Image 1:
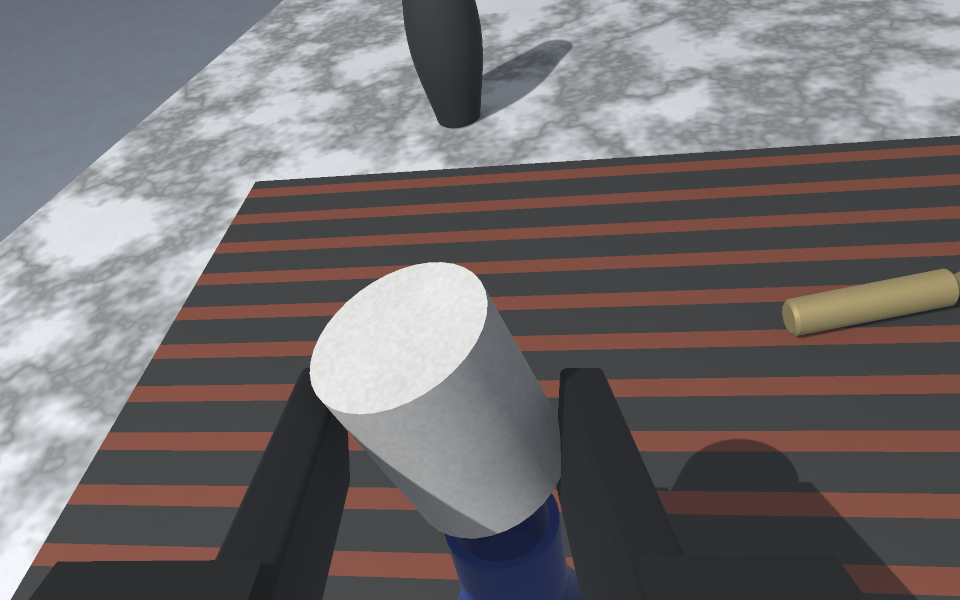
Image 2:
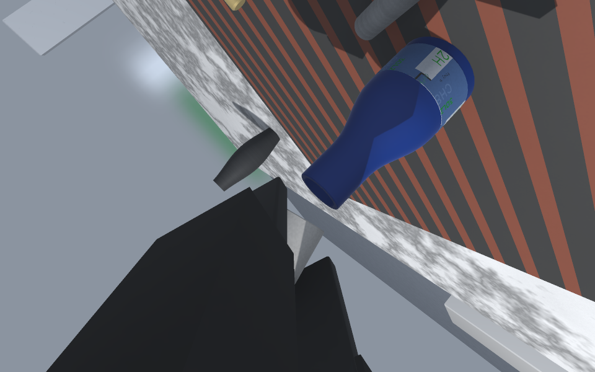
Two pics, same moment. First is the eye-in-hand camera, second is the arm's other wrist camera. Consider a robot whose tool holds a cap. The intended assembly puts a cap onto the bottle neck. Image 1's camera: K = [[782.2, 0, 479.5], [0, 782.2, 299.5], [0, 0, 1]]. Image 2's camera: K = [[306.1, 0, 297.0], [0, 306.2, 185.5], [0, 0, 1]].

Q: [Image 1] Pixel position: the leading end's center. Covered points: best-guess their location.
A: (488, 462)
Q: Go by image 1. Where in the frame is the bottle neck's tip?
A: (500, 517)
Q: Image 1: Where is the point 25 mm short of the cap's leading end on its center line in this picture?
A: (406, 346)
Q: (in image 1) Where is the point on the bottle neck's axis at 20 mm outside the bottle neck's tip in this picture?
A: (480, 429)
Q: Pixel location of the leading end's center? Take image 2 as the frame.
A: (295, 214)
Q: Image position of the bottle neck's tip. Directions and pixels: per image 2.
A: (318, 192)
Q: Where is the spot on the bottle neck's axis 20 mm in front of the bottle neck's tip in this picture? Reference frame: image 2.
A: (276, 235)
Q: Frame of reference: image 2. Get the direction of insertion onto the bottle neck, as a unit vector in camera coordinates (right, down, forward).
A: [0.70, -0.69, 0.18]
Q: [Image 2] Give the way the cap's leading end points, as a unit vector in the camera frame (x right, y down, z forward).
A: [0.51, -0.86, 0.11]
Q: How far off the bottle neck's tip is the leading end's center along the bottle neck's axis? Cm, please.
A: 1.08 cm
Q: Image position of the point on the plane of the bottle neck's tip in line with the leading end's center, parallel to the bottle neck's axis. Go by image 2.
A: (317, 192)
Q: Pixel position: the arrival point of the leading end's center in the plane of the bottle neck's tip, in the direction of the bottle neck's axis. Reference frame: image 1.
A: (498, 507)
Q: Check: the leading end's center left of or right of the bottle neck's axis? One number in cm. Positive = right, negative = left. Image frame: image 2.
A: -0.05
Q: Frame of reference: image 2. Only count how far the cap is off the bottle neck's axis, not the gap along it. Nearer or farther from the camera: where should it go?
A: nearer
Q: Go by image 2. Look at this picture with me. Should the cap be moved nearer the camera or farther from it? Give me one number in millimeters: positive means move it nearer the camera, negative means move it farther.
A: +1.7 mm
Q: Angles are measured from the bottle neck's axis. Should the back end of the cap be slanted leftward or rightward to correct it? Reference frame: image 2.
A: It should be slanted leftward.
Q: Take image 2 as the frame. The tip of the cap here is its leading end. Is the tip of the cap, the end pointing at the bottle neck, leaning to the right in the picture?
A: No
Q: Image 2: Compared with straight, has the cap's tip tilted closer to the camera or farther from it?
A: Closer to the camera.
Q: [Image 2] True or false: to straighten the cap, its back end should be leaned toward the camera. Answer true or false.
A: true
